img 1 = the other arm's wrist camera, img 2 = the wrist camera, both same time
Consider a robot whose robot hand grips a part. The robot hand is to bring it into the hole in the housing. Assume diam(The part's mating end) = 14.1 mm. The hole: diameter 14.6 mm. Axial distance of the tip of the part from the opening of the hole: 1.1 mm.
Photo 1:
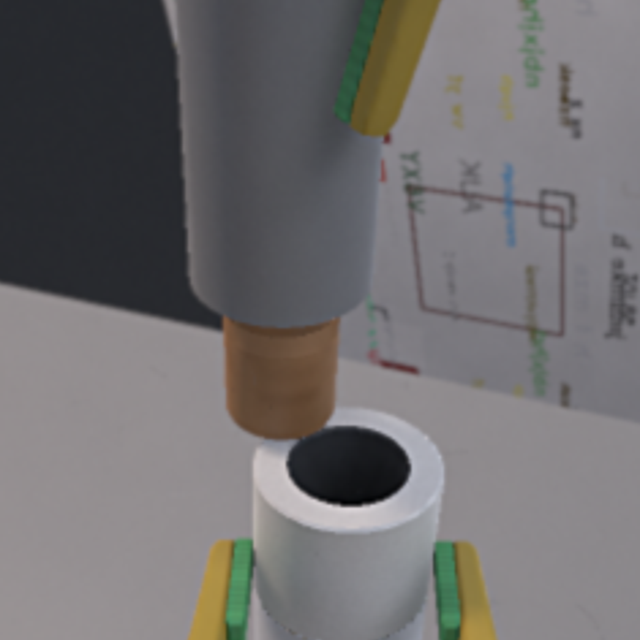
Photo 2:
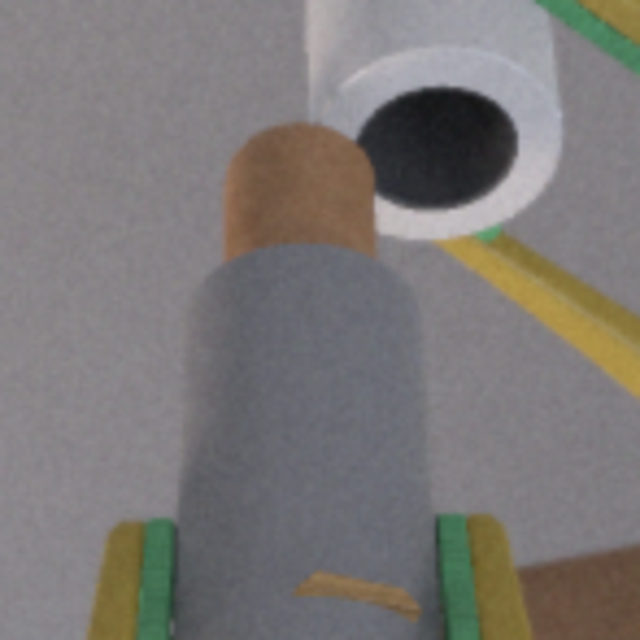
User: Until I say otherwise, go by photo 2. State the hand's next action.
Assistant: Move the part 13 mm right and 1 mm toward the camera. Then guide it straight in.
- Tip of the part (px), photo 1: [280, 407]
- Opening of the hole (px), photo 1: [348, 464]
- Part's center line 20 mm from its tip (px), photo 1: [281, 270]
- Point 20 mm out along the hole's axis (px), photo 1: [357, 329]
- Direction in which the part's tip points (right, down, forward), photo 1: [-0.01, 0.67, 0.74]
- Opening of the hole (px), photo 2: [436, 150]
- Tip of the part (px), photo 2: [299, 177]
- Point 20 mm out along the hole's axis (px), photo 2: [447, 307]
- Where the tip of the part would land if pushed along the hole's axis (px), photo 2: [299, 169]
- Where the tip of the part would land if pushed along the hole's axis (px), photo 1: [280, 414]
